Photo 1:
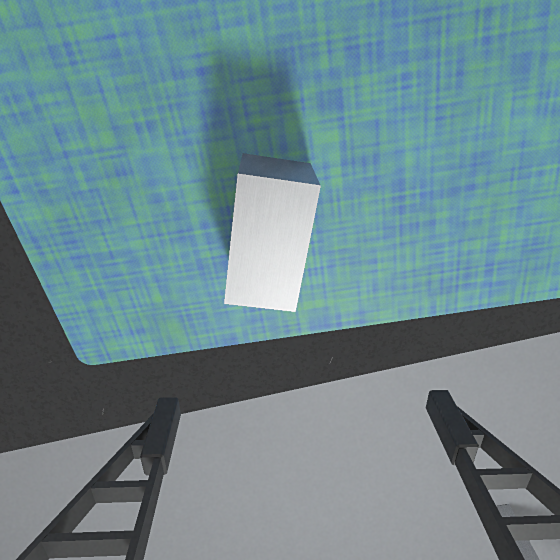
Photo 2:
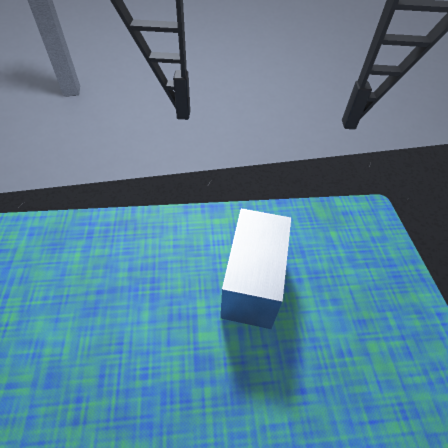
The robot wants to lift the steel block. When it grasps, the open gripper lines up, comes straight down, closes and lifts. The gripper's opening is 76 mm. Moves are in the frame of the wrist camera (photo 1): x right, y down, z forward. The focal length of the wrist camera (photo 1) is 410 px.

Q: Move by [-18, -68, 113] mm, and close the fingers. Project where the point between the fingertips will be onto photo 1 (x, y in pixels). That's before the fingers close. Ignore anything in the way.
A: [262, 228]

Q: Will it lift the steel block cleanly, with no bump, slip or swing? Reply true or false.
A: true
